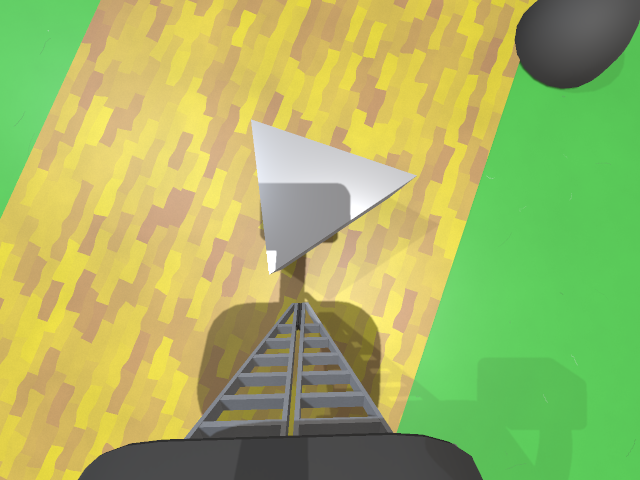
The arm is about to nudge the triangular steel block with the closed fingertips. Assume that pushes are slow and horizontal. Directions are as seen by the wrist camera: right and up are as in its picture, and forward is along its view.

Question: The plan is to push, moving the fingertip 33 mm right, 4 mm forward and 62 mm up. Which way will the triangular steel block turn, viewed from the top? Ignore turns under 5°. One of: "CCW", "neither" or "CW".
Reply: CCW

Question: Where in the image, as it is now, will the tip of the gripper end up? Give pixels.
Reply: (357, 195)
